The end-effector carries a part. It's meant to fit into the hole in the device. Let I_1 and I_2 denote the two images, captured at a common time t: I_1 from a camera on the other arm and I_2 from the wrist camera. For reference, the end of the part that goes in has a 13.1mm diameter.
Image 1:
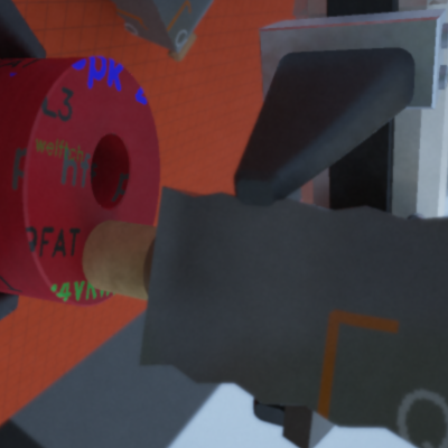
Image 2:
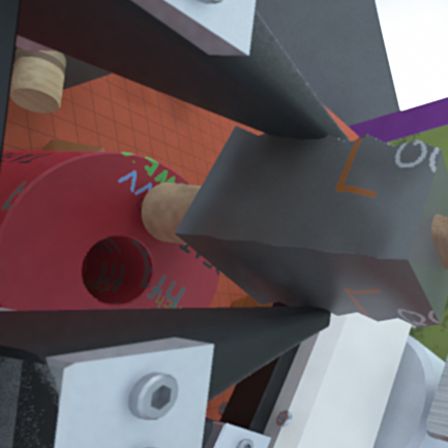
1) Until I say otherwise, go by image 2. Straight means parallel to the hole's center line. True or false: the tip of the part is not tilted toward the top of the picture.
False

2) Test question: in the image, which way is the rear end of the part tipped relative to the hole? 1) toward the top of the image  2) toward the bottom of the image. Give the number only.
2

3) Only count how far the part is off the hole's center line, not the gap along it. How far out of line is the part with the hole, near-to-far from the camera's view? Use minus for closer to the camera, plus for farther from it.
+8.4 mm

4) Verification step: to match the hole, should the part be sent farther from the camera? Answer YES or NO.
NO

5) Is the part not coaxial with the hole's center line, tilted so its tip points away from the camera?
no

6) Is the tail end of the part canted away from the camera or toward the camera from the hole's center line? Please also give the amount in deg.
away, 7.5°
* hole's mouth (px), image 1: [112, 171]
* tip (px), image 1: [104, 254]
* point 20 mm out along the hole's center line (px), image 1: [210, 178]
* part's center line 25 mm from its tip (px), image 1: [223, 276]
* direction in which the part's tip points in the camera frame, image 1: [-0.86, -0.10, 0.50]
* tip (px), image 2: [166, 212]
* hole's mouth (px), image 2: [120, 270]
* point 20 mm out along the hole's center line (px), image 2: [195, 278]
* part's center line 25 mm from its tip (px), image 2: [267, 223]
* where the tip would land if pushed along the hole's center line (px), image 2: [162, 211]
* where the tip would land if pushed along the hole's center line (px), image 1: [100, 253]

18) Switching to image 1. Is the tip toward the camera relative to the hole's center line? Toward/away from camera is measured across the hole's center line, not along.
yes

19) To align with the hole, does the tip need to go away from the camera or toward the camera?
away
